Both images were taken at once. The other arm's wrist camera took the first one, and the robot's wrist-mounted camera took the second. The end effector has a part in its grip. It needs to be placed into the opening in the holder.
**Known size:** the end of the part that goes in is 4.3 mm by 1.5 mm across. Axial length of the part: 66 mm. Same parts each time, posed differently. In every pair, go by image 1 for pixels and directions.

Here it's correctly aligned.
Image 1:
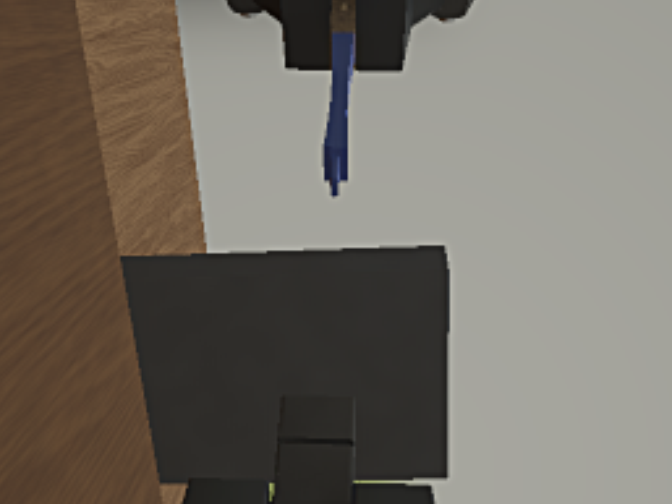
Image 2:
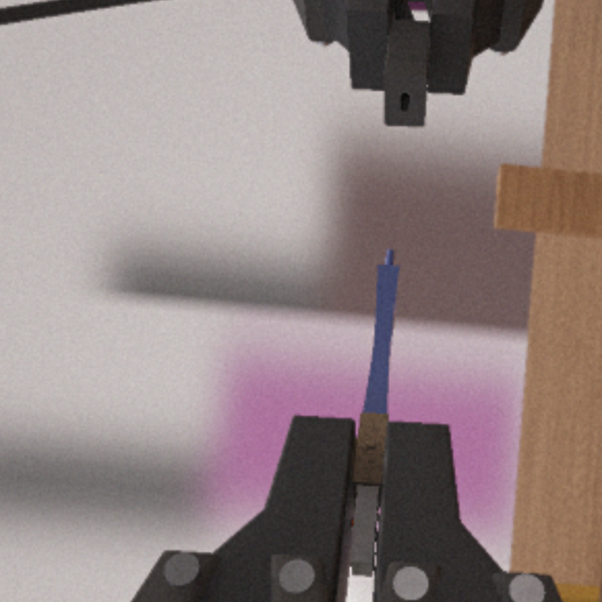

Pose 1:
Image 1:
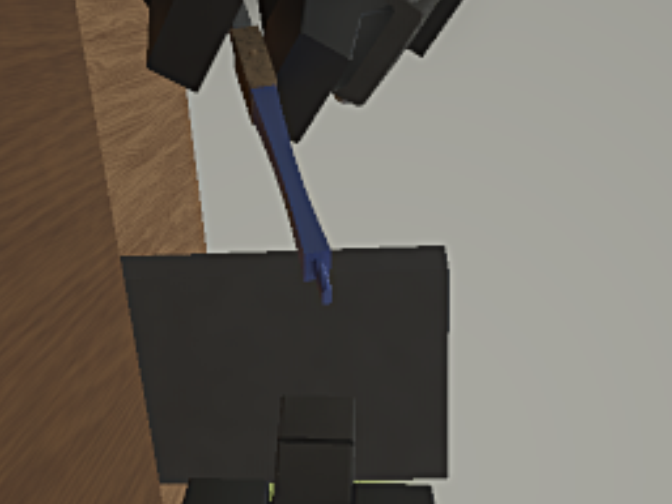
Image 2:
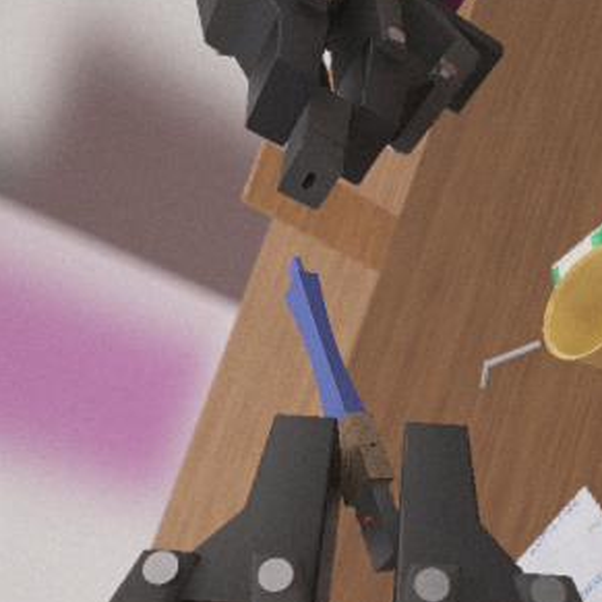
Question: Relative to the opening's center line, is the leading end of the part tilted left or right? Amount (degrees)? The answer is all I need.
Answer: right, 19 degrees
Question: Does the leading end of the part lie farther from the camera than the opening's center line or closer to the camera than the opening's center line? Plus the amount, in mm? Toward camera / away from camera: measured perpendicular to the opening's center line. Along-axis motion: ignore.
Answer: 0.0 mm
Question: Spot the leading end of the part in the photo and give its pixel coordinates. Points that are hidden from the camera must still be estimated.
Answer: (327, 297)
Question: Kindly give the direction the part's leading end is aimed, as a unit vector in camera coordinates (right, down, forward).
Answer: [0.28, 0.90, -0.35]
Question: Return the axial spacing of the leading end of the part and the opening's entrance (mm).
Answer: 24.5 mm

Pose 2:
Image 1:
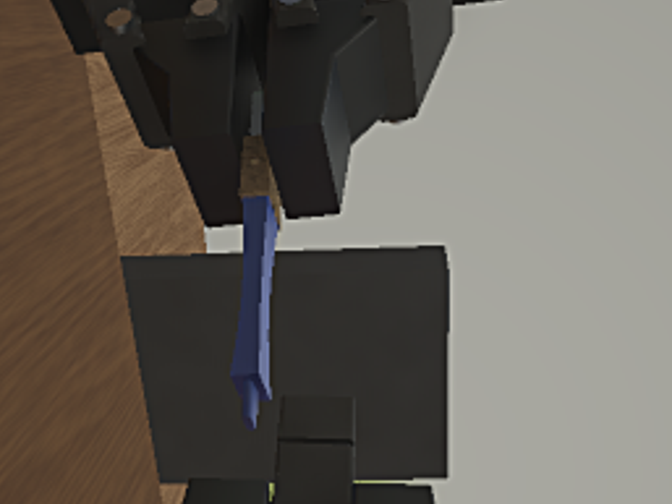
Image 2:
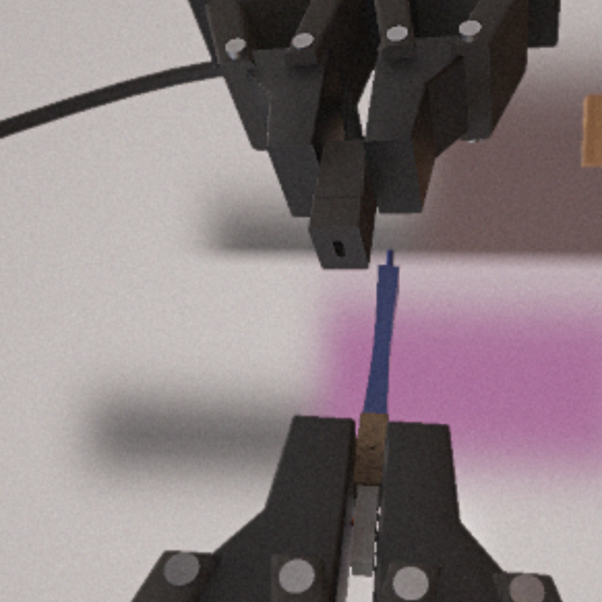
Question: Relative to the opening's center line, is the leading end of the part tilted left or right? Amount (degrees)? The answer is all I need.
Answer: right, 3 degrees
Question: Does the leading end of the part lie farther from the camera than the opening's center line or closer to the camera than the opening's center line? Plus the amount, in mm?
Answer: farther, 2.6 mm
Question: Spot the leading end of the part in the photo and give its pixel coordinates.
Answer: (248, 423)
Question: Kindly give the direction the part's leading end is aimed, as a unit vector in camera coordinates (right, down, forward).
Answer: [0.01, 0.89, -0.46]
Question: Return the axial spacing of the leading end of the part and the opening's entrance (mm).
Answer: 0.9 mm
